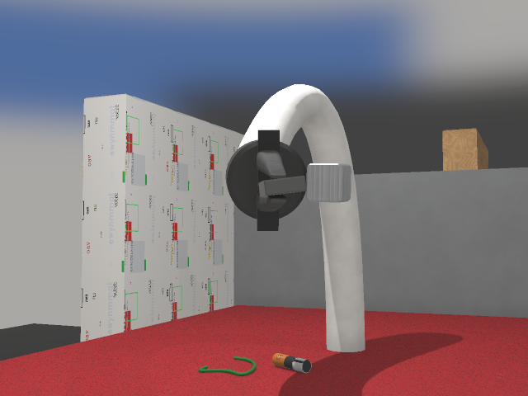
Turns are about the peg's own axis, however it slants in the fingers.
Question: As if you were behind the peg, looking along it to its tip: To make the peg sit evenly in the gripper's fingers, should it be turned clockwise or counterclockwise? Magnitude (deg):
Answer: counterclockwise, 7°
